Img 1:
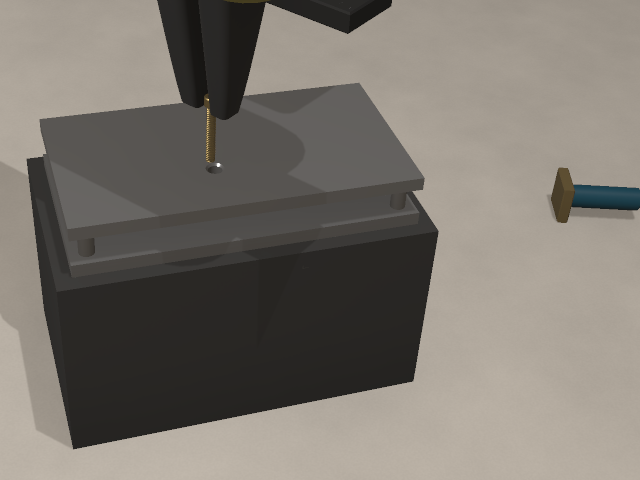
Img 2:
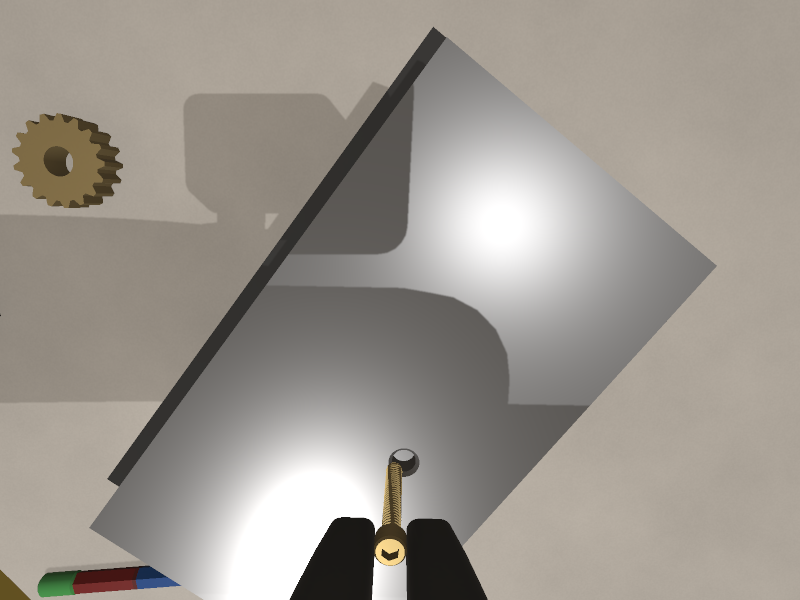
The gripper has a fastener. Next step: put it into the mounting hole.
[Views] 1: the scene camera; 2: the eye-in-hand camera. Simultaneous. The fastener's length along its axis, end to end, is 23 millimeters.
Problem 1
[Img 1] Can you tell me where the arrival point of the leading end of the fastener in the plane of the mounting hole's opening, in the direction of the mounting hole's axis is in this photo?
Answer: [210, 166]
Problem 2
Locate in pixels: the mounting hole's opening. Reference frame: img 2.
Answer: [403, 462]
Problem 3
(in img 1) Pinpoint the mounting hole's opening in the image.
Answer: [215, 168]
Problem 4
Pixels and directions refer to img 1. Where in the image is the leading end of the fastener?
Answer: [210, 160]
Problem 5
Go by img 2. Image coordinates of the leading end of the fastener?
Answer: [394, 469]
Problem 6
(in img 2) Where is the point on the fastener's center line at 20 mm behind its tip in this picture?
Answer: [390, 540]
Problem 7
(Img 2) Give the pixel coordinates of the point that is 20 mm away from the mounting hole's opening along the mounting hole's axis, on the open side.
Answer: [405, 535]
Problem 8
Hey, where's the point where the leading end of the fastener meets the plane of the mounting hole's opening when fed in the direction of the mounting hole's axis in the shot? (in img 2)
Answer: [394, 463]
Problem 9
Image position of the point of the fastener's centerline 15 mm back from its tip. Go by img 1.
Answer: [211, 118]
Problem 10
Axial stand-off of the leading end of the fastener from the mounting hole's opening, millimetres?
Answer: 2.2 mm
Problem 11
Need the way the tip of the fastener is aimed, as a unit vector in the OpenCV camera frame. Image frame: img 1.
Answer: [-0.07, 0.81, 0.58]
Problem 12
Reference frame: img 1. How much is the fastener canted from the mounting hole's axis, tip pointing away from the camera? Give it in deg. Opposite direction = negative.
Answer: -3
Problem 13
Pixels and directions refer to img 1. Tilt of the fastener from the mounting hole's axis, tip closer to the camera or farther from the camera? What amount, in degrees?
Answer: Closer, 3°
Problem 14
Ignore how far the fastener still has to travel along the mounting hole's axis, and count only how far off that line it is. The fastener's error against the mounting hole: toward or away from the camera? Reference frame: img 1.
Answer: Away
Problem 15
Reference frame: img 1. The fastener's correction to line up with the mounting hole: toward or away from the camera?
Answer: Toward
